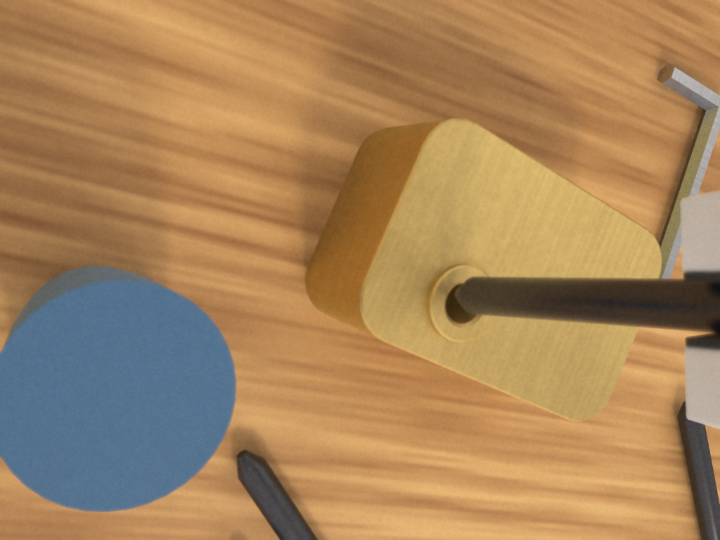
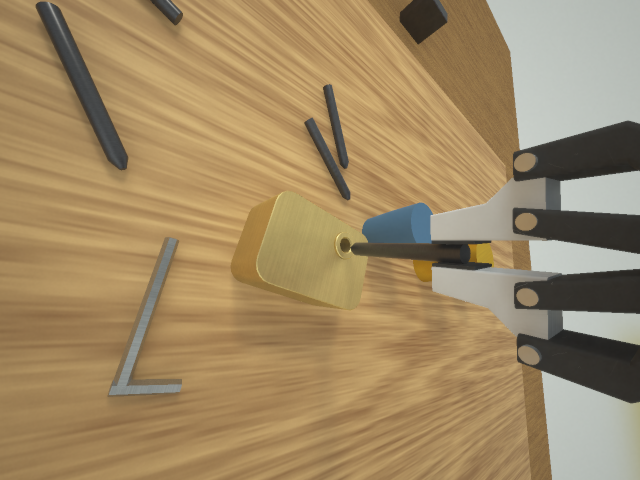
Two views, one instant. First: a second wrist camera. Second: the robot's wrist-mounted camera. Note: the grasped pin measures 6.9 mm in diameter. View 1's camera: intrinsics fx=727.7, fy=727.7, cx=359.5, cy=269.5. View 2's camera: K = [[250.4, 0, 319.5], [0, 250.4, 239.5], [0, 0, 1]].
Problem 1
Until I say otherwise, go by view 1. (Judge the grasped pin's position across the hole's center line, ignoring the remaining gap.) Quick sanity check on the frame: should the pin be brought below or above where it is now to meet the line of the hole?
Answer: Below

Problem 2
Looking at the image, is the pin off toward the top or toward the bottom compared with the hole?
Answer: It's off toward the top of the image.

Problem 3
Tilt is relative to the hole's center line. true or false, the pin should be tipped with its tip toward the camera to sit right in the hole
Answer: false

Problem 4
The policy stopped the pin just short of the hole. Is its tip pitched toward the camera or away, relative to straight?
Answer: Its tip is pitched toward the camera.

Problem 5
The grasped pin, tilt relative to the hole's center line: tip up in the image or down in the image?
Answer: down

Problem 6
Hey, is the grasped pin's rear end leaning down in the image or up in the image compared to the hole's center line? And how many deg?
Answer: up, 8°

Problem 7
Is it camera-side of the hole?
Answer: Yes.

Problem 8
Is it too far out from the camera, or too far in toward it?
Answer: Too far in toward the camera, 2.8 mm.

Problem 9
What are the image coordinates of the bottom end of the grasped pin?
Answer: [459, 294]

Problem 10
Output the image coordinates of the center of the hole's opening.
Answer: [465, 303]

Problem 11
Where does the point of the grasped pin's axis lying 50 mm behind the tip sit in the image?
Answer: [708, 305]

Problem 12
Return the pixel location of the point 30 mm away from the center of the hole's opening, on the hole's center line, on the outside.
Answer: [569, 334]

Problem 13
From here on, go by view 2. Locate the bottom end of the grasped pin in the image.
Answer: [352, 248]

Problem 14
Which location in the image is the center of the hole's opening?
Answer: [346, 245]

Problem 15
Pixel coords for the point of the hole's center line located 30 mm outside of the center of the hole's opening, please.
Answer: [393, 238]

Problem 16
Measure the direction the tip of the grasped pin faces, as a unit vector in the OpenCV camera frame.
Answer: [-0.53, 0.00, 0.85]

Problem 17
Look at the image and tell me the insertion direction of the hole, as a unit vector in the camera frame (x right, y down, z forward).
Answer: [-0.63, 0.12, 0.77]

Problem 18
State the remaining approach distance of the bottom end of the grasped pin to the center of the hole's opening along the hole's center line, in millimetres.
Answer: 1.8 mm

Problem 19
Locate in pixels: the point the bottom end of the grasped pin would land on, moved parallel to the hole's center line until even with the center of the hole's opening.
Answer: [349, 249]

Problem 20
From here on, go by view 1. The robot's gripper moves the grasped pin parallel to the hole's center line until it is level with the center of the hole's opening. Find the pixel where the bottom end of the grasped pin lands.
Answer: [455, 293]

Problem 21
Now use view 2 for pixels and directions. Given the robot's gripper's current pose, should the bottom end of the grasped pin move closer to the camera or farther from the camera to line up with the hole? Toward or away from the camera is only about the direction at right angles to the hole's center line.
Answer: closer

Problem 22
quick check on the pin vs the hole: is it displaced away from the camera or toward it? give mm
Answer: away from the camera, 2.3 mm

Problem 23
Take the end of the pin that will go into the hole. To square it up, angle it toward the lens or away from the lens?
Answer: Toward the lens

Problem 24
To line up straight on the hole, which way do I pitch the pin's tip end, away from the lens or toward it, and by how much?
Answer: Toward the lens, 8°
